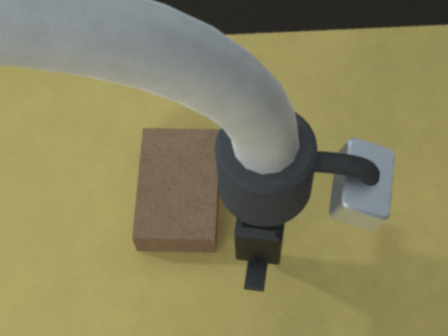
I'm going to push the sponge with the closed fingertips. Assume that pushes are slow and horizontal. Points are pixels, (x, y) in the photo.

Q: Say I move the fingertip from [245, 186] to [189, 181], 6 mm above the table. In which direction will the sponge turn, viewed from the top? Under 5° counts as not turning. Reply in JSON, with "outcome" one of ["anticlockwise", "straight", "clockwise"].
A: {"outcome": "anticlockwise"}
